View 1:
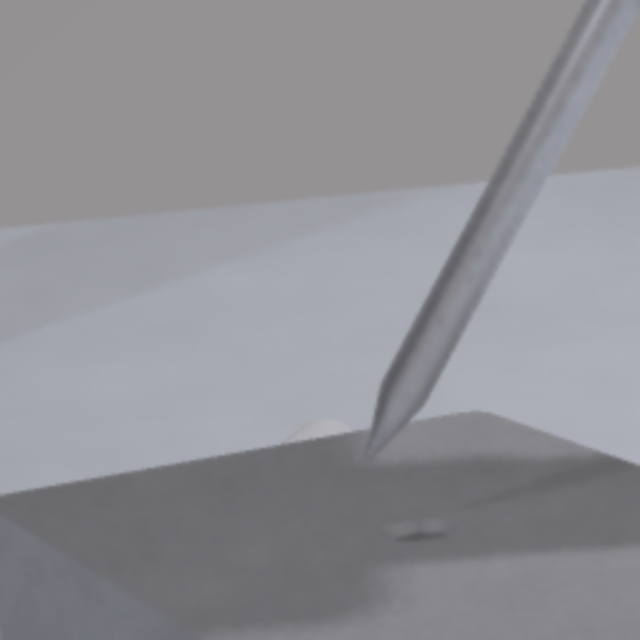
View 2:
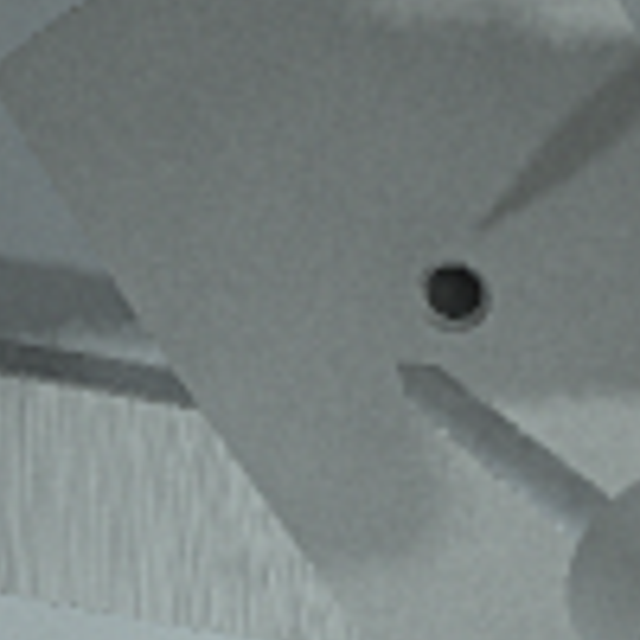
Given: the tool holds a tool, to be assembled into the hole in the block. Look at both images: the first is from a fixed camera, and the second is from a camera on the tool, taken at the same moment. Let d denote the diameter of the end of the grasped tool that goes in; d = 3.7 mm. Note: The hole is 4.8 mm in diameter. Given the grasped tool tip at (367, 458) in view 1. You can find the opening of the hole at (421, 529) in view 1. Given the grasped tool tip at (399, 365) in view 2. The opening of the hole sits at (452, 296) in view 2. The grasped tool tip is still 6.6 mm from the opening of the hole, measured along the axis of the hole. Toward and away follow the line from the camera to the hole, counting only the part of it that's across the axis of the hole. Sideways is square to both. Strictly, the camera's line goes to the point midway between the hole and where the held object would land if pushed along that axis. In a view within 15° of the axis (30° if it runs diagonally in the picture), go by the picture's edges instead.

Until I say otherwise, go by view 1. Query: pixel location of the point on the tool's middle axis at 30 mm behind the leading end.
(556, 108)

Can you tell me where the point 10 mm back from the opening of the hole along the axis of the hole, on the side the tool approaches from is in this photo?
(411, 404)

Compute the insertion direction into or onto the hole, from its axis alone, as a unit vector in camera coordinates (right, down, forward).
[0.07, 0.96, 0.28]

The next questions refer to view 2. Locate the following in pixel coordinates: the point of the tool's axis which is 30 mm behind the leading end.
(570, 502)

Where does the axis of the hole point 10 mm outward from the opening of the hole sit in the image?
(432, 347)

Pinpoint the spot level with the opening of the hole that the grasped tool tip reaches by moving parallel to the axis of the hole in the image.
(414, 330)

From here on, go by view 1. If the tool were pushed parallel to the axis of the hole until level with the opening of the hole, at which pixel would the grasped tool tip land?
(375, 542)

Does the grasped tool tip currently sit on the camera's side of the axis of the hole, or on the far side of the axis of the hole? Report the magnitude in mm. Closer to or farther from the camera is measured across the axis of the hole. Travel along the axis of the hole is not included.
Camera's side, 3 mm

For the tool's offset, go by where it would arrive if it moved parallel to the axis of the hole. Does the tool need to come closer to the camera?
No.

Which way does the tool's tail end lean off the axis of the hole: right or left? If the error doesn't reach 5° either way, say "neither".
Right

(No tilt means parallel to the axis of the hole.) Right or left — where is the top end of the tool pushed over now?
It is pushed over to the right.

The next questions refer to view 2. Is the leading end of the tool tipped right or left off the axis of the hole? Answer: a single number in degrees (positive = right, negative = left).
-27.5

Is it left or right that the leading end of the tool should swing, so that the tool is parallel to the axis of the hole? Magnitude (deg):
Right, 27.5°
